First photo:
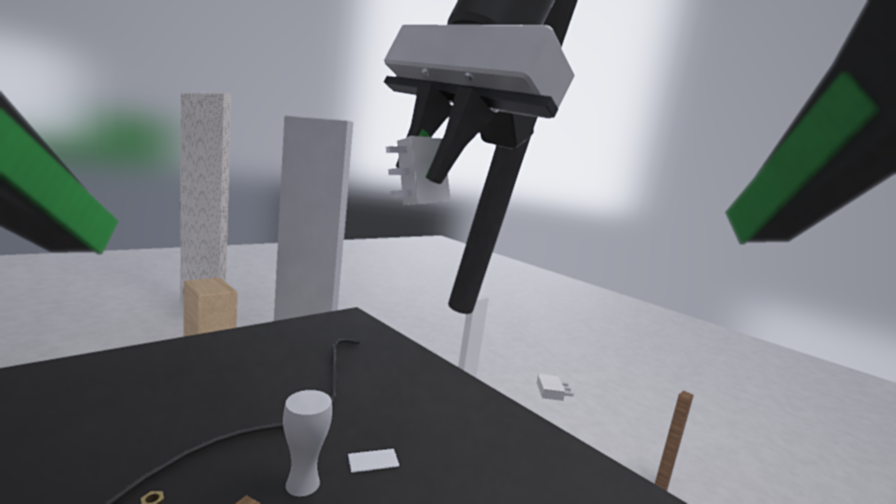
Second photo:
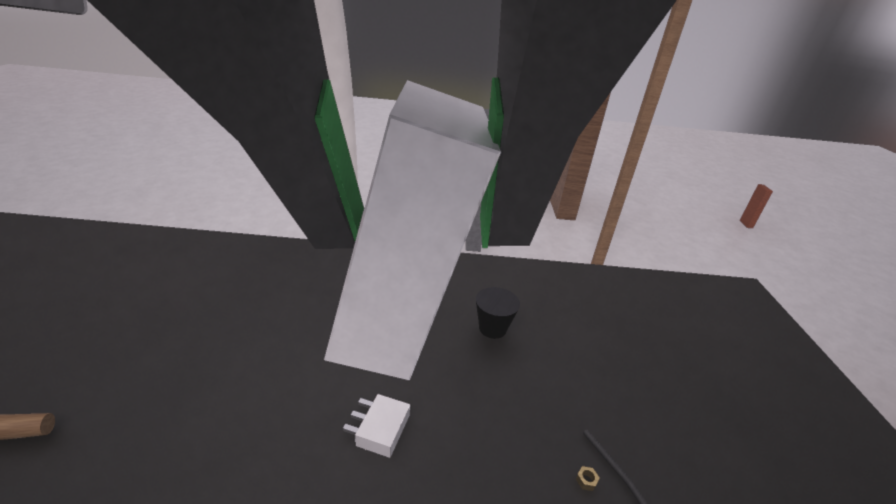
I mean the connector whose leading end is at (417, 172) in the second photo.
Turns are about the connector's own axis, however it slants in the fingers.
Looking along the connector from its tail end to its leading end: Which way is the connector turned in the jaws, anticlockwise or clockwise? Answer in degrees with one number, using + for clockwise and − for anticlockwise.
19
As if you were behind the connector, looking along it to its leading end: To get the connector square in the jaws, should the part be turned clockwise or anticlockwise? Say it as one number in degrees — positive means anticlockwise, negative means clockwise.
19
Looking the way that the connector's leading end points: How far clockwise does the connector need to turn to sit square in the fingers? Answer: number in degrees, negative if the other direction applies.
-19
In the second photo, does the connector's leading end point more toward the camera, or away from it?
away
